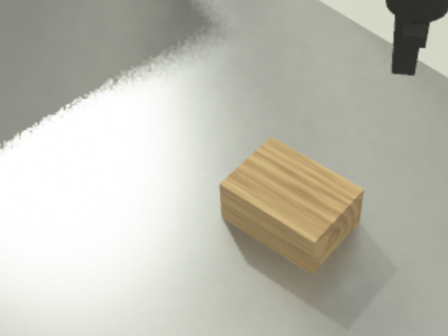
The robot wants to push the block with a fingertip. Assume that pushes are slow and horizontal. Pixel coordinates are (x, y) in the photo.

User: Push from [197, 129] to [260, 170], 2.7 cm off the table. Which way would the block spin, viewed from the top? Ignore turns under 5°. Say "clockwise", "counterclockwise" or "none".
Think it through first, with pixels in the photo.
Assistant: In the photo, it goes mostly right.
The center of mass is at [290, 203]. Projected to the push's height, it's at [291, 191].
The push's line passes through the center of mass.
Pushing right, through the center of mass, slides it with almost no turn.
Answer: none
